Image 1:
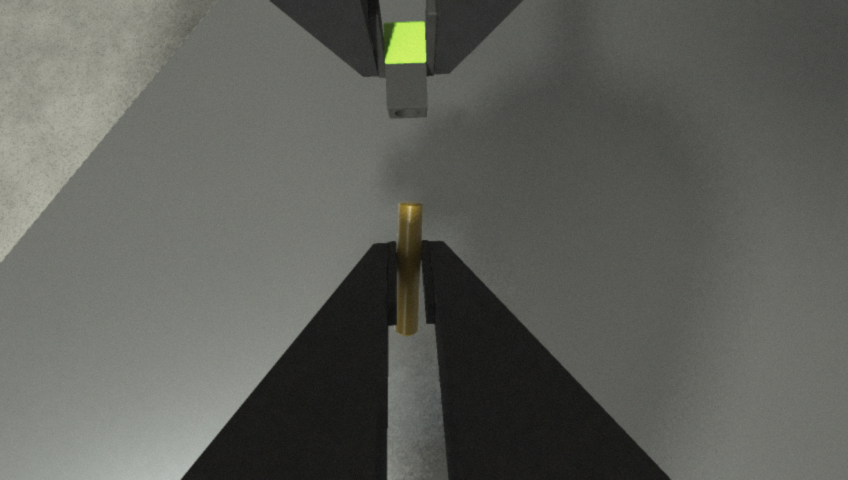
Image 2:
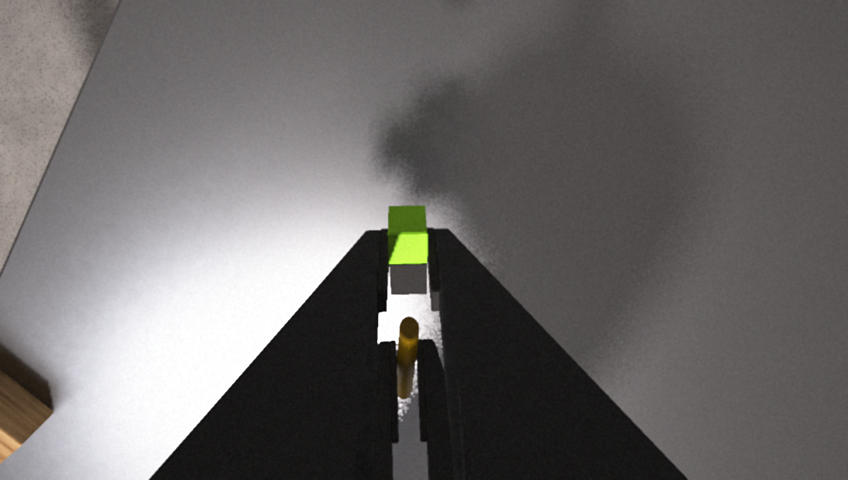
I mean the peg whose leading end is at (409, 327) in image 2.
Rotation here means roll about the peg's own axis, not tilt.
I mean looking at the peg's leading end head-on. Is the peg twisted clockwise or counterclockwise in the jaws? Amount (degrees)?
0°
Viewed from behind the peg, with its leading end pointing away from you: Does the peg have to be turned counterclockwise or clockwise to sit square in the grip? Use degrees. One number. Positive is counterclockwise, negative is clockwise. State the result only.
0
